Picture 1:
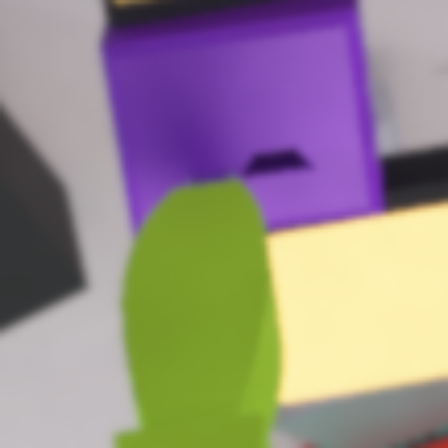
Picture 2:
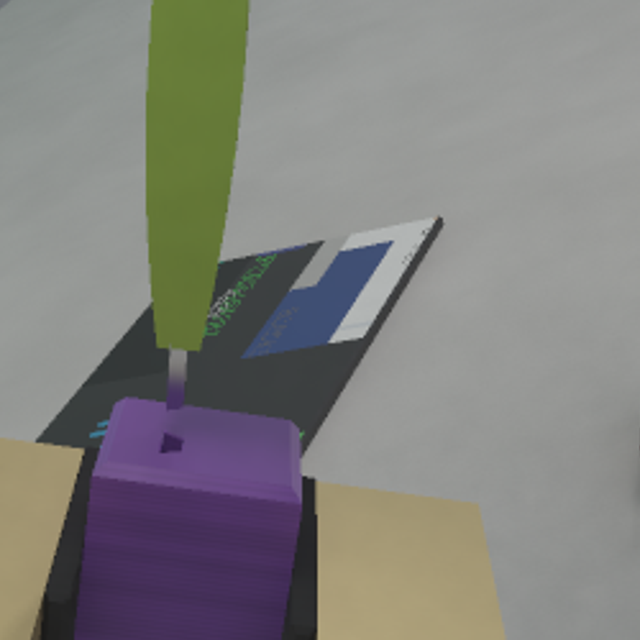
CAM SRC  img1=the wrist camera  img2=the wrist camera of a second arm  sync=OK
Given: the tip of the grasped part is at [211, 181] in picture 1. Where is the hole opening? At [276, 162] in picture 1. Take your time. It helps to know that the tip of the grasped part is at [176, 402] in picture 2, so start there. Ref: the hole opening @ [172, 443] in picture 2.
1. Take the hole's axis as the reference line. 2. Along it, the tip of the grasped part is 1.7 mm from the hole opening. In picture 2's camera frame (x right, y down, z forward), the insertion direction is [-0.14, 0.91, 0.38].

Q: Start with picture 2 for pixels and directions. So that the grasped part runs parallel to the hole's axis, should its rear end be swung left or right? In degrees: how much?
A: 3 degrees right
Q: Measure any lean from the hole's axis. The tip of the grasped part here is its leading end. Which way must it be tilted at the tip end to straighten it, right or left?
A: left
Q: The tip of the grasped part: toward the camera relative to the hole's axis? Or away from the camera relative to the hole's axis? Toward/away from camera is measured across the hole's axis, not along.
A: Away
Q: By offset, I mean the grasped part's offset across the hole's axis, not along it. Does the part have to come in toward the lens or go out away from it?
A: in
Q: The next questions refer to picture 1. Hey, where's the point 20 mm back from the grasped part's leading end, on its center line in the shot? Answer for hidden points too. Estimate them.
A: [205, 289]
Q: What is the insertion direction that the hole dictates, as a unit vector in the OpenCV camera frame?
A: [0.01, -0.52, 0.85]
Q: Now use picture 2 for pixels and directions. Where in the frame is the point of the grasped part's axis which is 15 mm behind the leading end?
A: [189, 203]
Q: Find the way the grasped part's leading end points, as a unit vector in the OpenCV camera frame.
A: [-0.08, 0.92, 0.39]
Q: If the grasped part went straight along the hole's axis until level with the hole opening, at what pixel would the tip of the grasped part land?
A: [173, 424]
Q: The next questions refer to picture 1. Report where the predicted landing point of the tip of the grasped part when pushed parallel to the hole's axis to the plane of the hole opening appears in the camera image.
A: [212, 173]
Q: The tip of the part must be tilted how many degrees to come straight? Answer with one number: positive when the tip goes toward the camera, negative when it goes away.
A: -3°
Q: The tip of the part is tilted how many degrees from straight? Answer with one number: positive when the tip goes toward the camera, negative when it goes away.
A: +3°
